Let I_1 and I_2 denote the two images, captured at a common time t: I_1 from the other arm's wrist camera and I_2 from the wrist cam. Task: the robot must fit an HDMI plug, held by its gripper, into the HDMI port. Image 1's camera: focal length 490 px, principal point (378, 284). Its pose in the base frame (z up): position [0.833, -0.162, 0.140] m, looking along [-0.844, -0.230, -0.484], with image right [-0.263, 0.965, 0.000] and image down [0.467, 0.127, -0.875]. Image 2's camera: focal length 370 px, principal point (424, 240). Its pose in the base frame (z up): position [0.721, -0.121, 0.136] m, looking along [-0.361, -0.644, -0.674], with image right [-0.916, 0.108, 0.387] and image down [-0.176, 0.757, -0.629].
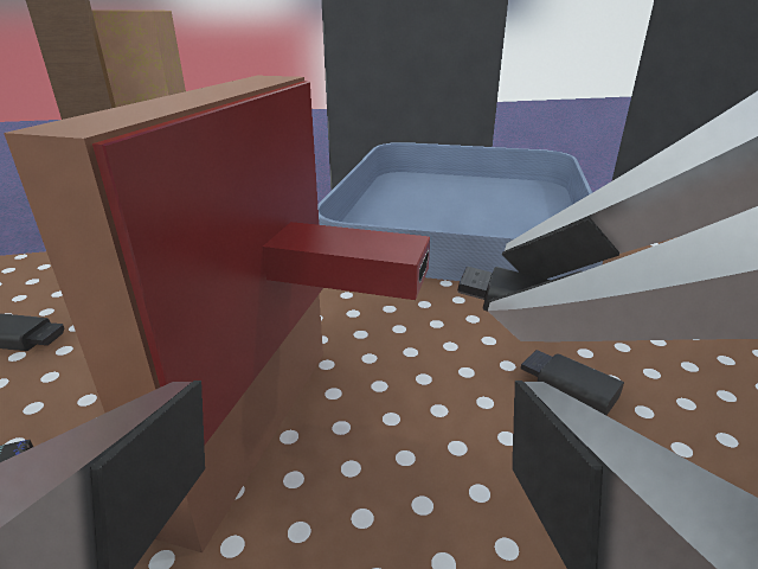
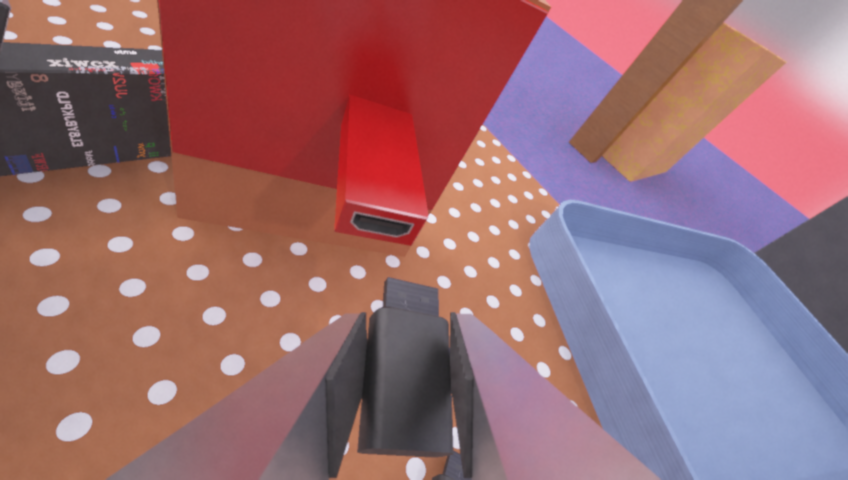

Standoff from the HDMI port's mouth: 11.2 mm
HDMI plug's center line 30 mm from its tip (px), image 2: (407, 412)
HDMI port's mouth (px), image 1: (423, 267)
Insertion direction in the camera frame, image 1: [-0.96, -0.13, 0.23]
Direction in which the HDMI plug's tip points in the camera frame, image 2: [0.00, -0.81, 0.59]
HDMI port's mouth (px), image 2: (381, 225)
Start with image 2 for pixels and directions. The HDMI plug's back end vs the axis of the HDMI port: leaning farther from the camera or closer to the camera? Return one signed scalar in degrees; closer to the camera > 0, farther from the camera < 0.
-5
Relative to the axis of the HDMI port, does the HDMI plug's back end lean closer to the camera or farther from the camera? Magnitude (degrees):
Farther, 5 degrees
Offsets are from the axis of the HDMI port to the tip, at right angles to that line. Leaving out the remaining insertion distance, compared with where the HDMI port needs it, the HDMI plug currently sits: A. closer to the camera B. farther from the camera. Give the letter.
B
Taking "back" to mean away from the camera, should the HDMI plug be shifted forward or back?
forward
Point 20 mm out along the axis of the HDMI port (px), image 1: (489, 275)
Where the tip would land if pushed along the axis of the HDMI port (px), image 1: (428, 276)
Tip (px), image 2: (410, 286)
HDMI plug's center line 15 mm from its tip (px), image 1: (506, 292)
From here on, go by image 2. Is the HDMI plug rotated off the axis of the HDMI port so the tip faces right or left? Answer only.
Right
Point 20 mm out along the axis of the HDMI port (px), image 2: (384, 293)
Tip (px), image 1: (461, 280)
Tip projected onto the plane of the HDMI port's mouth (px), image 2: (406, 252)
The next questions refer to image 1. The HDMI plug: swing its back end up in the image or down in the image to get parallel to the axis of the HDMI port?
Up
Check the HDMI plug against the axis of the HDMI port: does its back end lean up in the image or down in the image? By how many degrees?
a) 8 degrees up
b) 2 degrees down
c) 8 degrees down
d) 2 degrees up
c
